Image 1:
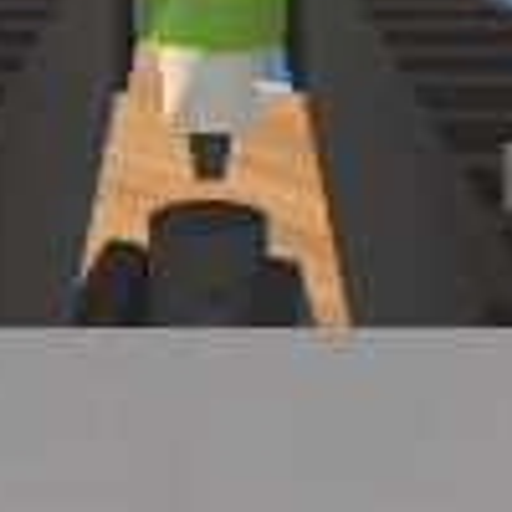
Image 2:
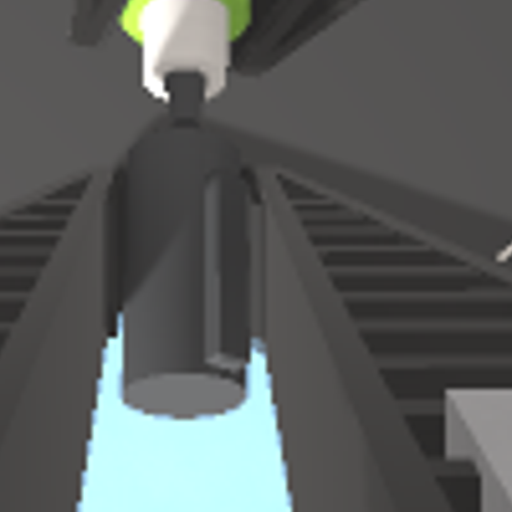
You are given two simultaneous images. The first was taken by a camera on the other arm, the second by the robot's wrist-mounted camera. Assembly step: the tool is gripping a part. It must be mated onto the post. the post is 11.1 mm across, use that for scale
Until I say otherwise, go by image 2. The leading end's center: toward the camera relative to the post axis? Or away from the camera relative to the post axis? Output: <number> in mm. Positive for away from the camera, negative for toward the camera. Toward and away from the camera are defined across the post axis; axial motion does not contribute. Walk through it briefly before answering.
Image 2: leading end at (184, 156), post at (185, 124)
Image 1: leading end at (208, 216), post at (209, 178)
Let g be the gap along the axis, d the offset away from image 2's camera, and s the offset to the right in image 2
s ≈ -0.2 mm
In image 2 it looks 3.8 mm out along the axis: 0.85 g + 0.52 d = 3.8
In image 1 it looks 4.2 mm out along the axis: 0.96 g - 0.26 d + 0.09 s = 4.2
Solving: g = 4.4 mm, d = 0.1 mm
Answer: 0.1
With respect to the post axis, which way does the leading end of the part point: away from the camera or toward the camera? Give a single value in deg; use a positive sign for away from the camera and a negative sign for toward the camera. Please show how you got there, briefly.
If it were straight, the part would be seen about 60° from end-on
It's seen about 60° from end-on
Its back end leans 60 - 60 = 0°
Answer: 0
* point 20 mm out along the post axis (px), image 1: (209, 349)
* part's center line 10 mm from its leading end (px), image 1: (208, 302)
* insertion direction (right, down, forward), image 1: [0.00, -1.00, -0.09]
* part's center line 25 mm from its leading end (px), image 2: (184, 353)
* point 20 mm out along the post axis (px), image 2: (185, 275)
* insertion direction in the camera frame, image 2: [-0.01, -0.85, 0.53]
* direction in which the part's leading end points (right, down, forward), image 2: [-0.01, -0.84, 0.54]
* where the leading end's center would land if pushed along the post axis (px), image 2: (184, 124)
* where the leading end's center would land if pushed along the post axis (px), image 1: (208, 178)
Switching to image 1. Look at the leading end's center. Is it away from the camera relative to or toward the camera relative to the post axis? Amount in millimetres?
away, 0.1 mm
